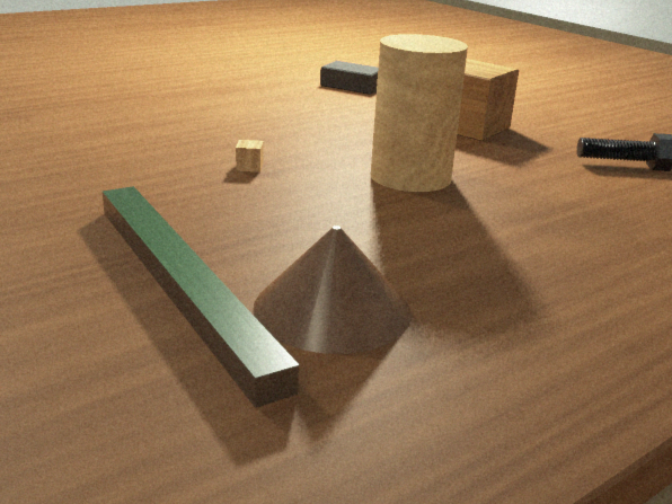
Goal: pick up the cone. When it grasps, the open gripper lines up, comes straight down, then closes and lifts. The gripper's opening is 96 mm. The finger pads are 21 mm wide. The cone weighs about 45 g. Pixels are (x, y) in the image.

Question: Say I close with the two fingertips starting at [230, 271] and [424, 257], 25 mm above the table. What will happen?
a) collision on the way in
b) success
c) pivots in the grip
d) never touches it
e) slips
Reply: e
